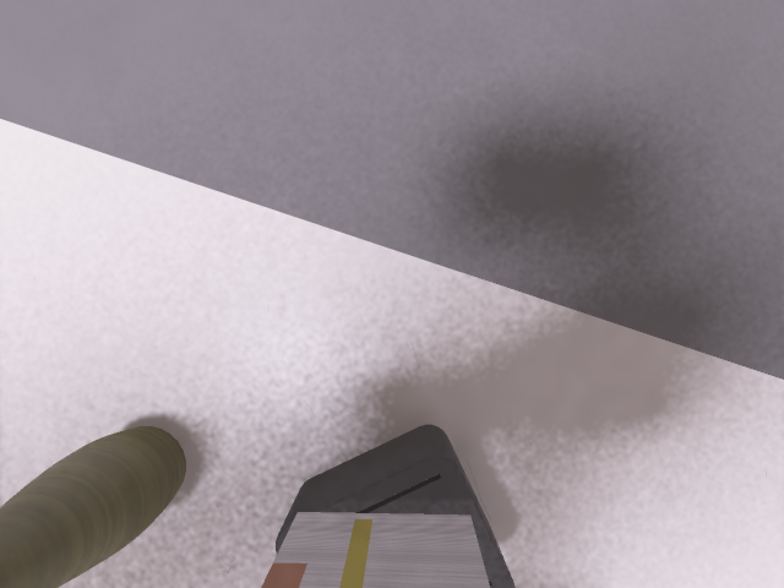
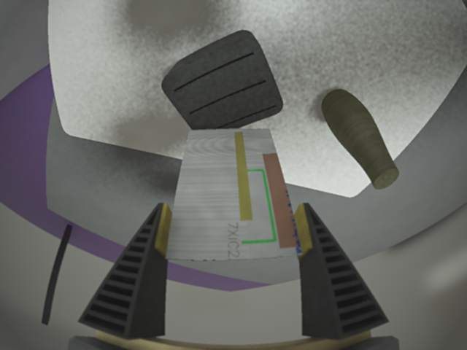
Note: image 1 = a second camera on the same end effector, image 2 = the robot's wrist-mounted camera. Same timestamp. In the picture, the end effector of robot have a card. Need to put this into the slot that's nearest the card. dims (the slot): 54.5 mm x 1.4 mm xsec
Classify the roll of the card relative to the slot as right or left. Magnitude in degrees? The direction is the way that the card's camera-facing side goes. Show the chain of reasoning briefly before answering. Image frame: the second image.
Across its leading end, its midline runs from x=191, y=130 to x=267, y=128
Matched to the slot, that would run from x=196, y=143 to x=265, y=114
So it's rolled about 25° right
So: 25 degrees right

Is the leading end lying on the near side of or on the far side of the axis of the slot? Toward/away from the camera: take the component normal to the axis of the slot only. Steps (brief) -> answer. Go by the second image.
The second image: leading end at x=229, y=129, slot at x=238, y=119
The first image: leading end at x=383, y=514, slot at x=365, y=511
Let g be the gap along the axis, d the offset away from the second image's camera, and s the offset to the right in the second image
s ≈ -6.1 mm
In the second image it looks 6.0 mm out along the axis: 0.54 g + 0.84 d + 0.03 s = 6.0
In the first image it looks 0.2 mm out along the axis: 0.44 g - 0.89 d + 0.12 s = 0.2
Solving: g = 7.4 mm, d = 2.6 mm
So: far side

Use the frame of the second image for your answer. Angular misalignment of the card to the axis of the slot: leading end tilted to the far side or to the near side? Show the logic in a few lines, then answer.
Leading end at x=229, y=129
50 mm back along its center line: x=231, y=187
If it were straight, that would be at x=228, y=189
The difference has a component of 1.7 px to the near side
At about 1.25 px/mm, that's 1.7 / 1.25 = 1.4 mm
Its rear end leans asin(1.4 / 50) = 2° that way, so its leading end points to the far side
So: far side

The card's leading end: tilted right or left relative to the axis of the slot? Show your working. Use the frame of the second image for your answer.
Leading end at x=229, y=129
50 mm back along its center line: x=231, y=187
If it were straight, that would be at x=228, y=189
The difference has a component of 3.5 px right
At about 2.06 px/mm, that's 3.5 / 2.06 = 1.7 mm
Its rear end leans asin(1.7 / 50) = 2° that way, so its leading end points left
So: left

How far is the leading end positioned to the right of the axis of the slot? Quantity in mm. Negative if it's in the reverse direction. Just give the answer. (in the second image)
-6.1

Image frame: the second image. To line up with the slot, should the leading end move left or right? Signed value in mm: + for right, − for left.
6.1
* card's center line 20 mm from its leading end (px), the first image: x=379, y=553
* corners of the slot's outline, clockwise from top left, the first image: x=292, y=544, x=436, y=475, x=438, y=479, x=294, y=547
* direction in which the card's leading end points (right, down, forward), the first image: [0.04, -0.02, 1.00]
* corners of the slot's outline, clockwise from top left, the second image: x=205, y=132, x=274, y=105, x=274, y=107, x=206, y=133
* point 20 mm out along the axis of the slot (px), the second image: x=239, y=137
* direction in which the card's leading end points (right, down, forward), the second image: [-0.04, -0.73, 0.68]
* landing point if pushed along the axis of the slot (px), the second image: x=229, y=123
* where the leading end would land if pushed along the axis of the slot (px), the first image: x=384, y=503
